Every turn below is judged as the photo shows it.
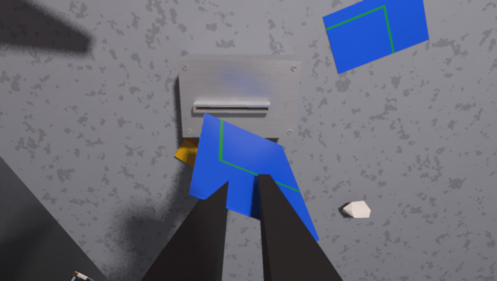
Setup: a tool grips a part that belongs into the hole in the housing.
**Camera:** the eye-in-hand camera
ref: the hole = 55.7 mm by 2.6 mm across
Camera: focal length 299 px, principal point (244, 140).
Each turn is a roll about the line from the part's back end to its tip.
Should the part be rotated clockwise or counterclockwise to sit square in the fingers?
counterclockwise
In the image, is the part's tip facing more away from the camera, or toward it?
away
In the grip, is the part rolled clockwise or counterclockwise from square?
clockwise
